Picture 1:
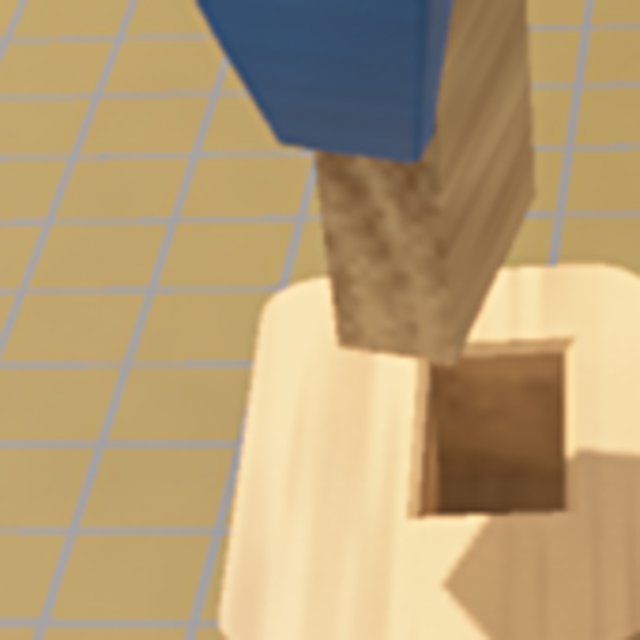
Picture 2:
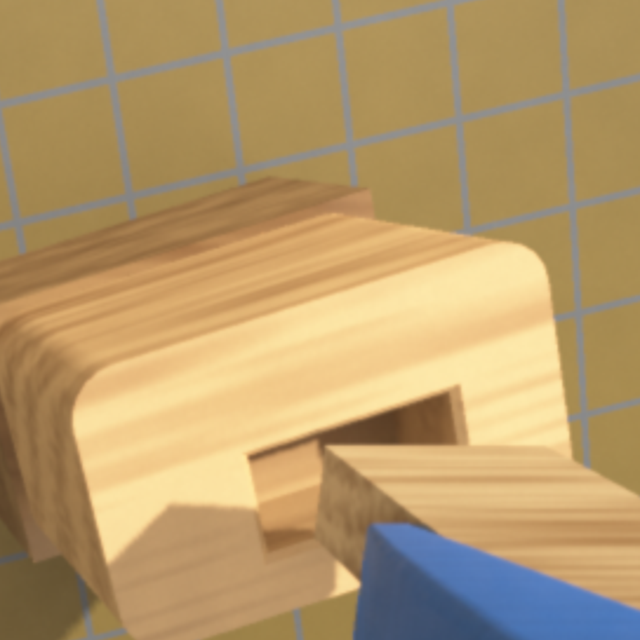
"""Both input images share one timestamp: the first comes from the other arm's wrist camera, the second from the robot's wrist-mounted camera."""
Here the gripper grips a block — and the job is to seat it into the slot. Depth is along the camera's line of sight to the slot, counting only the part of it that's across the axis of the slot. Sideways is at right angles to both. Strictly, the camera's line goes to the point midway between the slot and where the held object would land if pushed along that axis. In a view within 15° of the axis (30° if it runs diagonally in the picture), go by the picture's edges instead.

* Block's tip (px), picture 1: (439, 274)
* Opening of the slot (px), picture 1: (494, 424)
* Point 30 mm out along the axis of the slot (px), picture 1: (473, 112)
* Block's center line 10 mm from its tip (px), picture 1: (430, 174)
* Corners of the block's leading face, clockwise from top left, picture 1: (427, 188), (528, 202), (452, 365), (346, 349)
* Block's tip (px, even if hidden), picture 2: (426, 490)
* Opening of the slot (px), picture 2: (361, 475)
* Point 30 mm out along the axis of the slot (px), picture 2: (528, 566)
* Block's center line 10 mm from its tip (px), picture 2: (474, 525)
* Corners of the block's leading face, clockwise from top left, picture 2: (327, 449), (537, 449), (523, 531), (317, 531)
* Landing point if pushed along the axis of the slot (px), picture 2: (346, 449)
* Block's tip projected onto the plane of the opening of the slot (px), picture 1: (452, 434)
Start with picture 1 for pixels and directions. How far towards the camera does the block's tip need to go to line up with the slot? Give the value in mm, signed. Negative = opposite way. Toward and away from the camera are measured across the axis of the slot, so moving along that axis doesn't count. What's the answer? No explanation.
-1.0
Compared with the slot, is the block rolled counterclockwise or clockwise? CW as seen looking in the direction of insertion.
Clockwise
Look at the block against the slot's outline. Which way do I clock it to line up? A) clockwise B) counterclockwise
B
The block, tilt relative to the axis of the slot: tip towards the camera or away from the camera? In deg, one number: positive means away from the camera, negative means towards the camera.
+7
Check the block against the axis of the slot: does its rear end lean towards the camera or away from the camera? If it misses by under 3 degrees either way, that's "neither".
Towards
